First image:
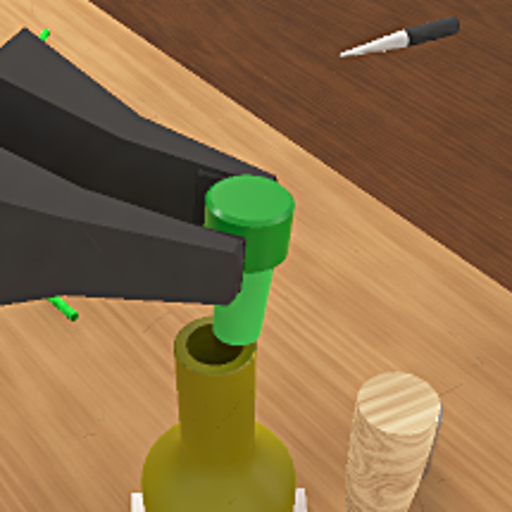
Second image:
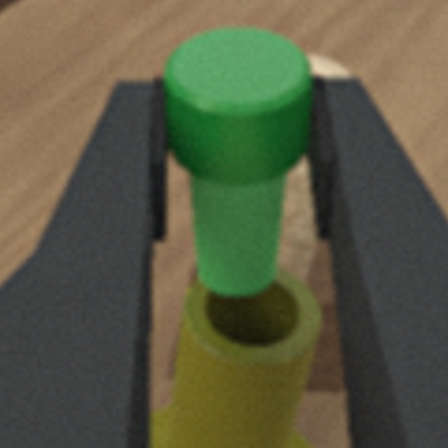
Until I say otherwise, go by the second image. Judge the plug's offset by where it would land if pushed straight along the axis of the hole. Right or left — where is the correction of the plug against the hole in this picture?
Right

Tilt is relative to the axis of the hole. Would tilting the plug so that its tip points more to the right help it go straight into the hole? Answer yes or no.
no

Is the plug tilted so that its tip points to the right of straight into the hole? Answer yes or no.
yes

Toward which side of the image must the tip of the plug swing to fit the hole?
Left

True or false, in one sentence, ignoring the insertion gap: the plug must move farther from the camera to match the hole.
False, it must not move farther from the camera.

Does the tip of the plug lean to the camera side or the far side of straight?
It leans to the camera side, by 2°.

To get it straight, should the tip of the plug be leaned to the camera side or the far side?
Lean it 2° to the far side.

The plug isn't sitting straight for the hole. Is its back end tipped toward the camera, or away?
Away
